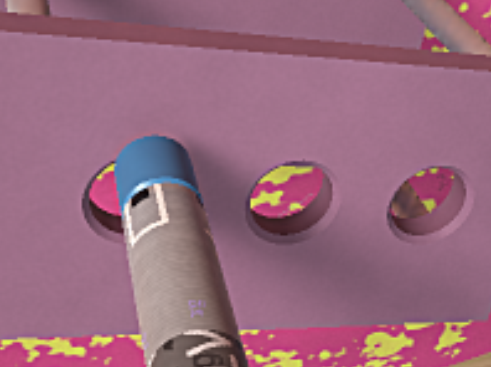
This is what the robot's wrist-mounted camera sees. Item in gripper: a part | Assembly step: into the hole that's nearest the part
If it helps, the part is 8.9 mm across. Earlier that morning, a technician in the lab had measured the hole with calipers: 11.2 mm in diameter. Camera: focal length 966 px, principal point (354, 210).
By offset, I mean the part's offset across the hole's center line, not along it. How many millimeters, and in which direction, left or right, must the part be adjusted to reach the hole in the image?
3 mm, left

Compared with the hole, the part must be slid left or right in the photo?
Left

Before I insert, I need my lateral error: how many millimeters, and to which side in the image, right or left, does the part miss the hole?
3 mm, right

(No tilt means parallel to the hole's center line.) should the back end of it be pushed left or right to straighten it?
right

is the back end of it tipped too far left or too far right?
left

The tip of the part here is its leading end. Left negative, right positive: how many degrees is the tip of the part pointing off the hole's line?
3°

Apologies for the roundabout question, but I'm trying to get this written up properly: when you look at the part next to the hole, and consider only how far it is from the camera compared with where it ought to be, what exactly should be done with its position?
Move it farther from the camera

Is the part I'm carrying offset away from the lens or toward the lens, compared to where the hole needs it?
It's offset toward the lens.
